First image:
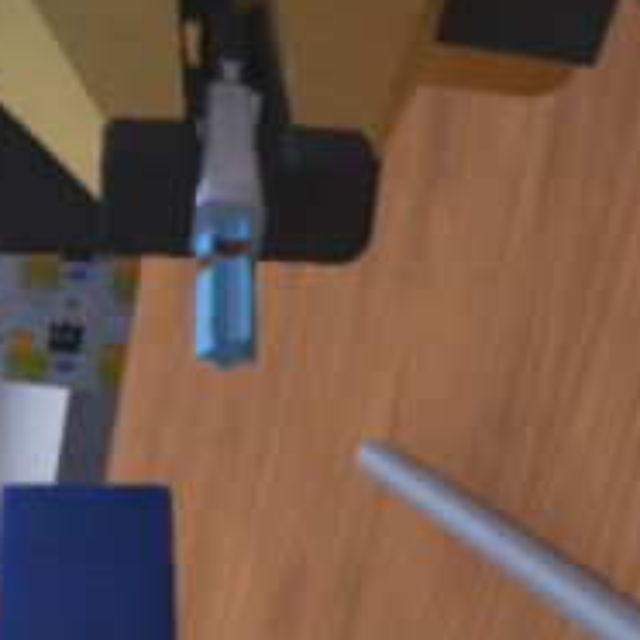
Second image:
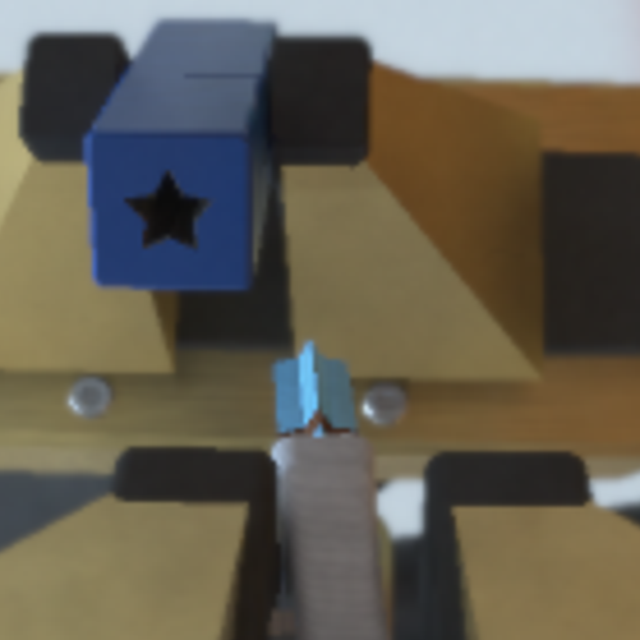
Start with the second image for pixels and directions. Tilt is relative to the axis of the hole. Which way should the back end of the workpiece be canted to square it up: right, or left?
It should be canted left.
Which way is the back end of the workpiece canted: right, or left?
It's canted right.
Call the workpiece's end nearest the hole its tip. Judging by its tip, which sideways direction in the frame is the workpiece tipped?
Left
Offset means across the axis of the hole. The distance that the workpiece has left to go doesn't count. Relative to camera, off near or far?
Far
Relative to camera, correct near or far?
Near
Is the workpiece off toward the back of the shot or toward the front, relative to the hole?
Toward the back
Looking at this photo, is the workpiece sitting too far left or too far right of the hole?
It's sitting too far right.
